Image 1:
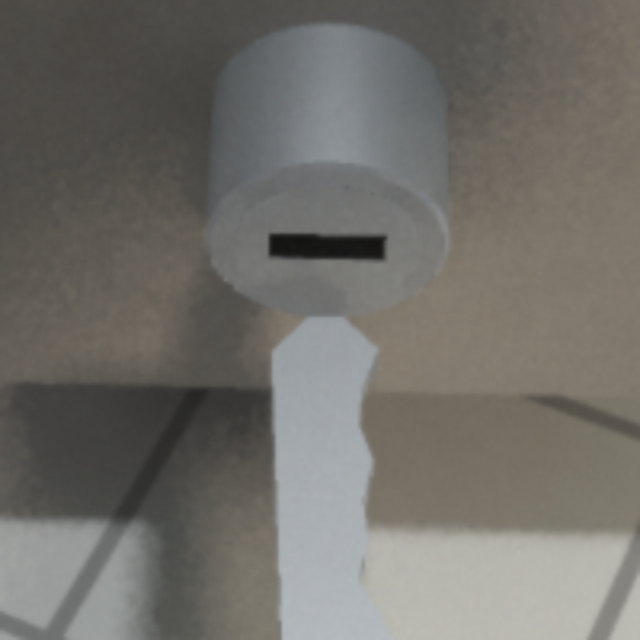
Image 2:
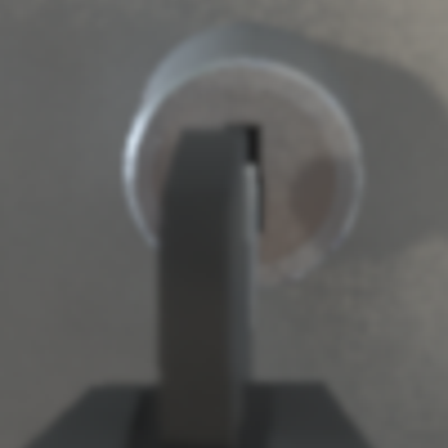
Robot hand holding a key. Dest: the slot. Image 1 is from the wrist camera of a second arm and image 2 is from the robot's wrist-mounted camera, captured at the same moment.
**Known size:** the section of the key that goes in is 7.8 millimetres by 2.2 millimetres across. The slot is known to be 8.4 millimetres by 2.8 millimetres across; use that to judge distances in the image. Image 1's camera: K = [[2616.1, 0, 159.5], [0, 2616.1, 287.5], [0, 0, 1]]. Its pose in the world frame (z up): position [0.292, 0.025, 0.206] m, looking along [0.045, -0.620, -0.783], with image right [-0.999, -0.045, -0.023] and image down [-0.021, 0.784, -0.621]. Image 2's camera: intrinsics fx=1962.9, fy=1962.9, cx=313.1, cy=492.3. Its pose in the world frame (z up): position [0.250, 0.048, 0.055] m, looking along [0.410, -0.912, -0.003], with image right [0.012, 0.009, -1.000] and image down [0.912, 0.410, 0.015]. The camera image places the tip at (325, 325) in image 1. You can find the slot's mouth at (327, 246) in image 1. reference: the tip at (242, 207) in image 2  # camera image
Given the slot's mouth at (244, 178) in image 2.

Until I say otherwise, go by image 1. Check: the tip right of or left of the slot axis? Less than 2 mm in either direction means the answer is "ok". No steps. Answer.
ok
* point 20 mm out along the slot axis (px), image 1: (325, 474)
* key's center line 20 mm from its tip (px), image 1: (337, 564)
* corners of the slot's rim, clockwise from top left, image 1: (269, 232), (386, 235), (384, 260), (269, 257)
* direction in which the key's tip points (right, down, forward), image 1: [0.00, -0.78, 0.63]
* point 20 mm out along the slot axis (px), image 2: (237, 259)
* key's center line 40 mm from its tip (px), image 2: (217, 384)
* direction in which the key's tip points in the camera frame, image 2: [0.00, -0.37, 0.93]
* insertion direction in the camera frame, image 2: [-0.01, -0.41, 0.91]
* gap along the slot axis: 0.7 cm
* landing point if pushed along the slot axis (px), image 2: (244, 179)
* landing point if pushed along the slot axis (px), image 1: (326, 246)
